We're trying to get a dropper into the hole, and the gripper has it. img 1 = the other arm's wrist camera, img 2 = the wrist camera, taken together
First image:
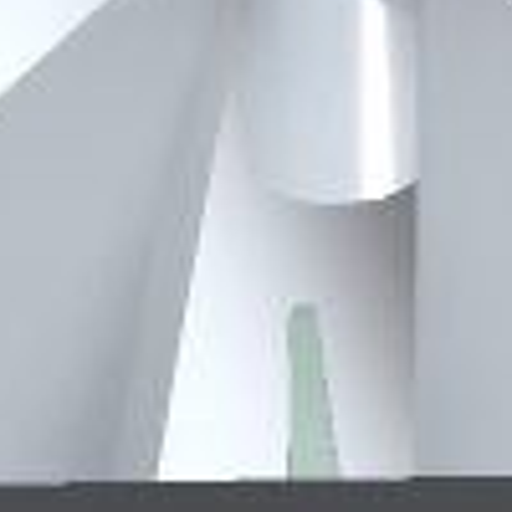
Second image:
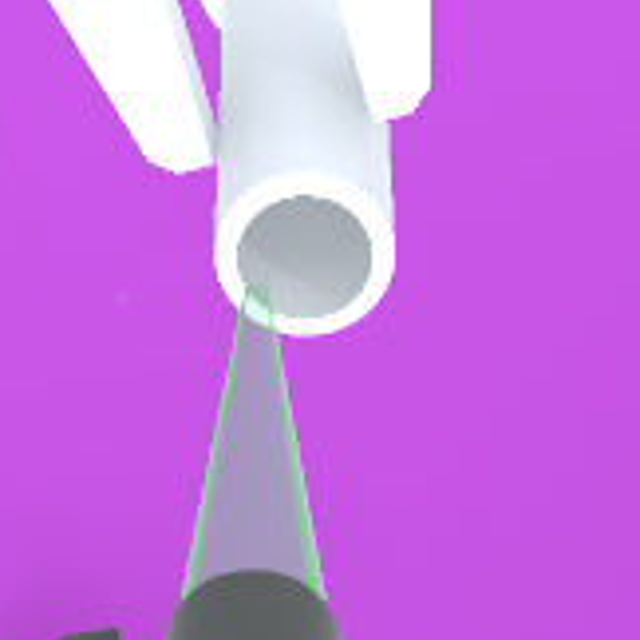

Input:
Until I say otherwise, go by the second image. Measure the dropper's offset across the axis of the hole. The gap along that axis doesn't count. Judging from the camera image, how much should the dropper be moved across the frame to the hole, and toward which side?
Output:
3 mm toward the right

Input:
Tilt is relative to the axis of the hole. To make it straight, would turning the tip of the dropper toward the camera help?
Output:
Yes

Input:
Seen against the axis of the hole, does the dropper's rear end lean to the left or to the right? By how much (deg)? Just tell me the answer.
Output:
0°

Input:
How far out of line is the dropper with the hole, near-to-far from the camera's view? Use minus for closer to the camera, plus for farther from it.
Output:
-2 mm

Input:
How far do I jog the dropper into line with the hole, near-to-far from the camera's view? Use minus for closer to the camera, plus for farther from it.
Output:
+2 mm
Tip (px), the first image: (303, 310)
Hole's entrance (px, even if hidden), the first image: (337, 164)
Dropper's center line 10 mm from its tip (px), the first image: (311, 438)
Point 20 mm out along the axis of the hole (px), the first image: (345, 410)
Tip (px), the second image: (256, 295)
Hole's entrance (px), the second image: (304, 258)
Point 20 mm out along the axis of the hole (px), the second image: (306, 404)
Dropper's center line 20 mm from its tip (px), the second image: (255, 426)
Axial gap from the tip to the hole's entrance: 10 mm
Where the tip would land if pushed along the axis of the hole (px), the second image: (257, 227)
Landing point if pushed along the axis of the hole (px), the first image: (298, 186)

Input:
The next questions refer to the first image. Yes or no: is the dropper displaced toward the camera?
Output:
Yes
